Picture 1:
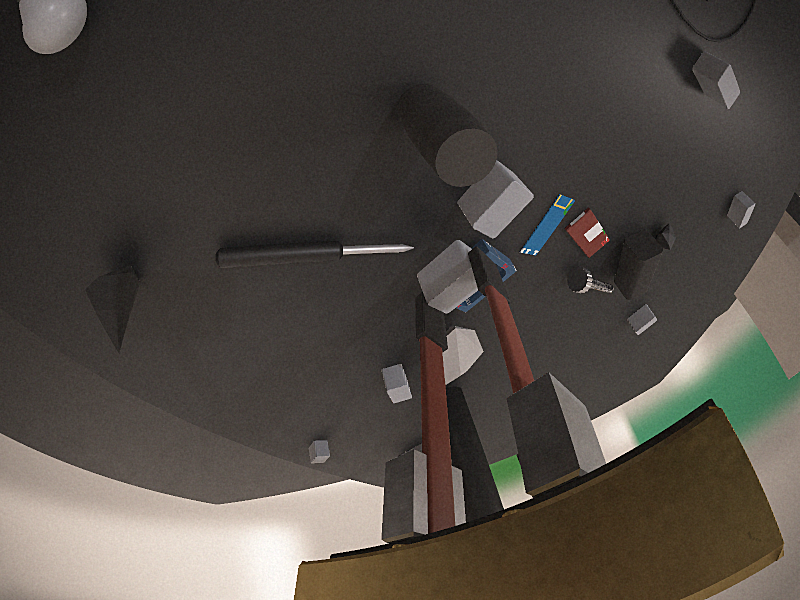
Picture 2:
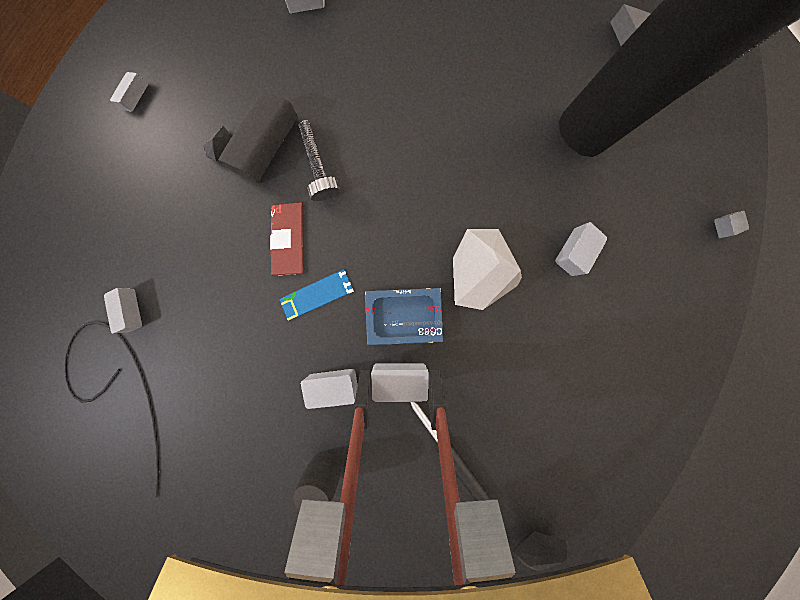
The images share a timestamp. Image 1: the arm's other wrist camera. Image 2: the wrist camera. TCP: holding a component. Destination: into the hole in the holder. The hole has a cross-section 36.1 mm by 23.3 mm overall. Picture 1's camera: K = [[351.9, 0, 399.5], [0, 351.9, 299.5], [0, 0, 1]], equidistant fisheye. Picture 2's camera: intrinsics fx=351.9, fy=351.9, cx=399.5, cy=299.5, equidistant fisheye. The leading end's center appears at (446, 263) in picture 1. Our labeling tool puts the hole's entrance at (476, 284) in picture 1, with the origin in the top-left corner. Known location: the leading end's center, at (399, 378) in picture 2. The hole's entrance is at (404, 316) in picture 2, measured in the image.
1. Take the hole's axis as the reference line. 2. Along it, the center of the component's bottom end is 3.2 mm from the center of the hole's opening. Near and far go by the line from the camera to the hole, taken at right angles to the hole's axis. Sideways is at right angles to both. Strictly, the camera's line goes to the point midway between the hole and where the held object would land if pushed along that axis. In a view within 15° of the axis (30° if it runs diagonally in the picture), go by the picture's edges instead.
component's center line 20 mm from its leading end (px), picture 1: (459, 292)
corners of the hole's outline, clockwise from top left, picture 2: (372, 297), (434, 295), (435, 335), (373, 338)
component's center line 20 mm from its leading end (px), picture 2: (400, 386)
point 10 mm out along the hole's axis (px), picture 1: (483, 297)

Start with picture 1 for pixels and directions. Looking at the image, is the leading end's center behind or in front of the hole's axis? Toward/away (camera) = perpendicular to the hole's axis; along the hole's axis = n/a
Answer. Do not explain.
in front

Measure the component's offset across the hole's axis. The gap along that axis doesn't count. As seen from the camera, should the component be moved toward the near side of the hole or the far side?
far

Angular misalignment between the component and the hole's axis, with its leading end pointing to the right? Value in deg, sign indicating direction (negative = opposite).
+0.5
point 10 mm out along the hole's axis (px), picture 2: (404, 317)
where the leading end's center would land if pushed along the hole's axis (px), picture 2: (399, 376)
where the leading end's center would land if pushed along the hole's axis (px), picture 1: (444, 259)
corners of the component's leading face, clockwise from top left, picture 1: (415, 275), (457, 238), (476, 252), (435, 286)

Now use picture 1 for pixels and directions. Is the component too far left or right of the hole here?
left
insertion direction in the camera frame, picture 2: [-0.01, 0.01, 1.00]

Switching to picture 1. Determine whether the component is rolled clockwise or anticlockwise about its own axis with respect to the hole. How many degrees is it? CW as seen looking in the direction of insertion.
clockwise, 2.5°

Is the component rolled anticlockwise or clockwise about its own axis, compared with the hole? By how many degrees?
clockwise, 2.5°
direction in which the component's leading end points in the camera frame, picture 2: [-0.01, 0.01, 1.00]
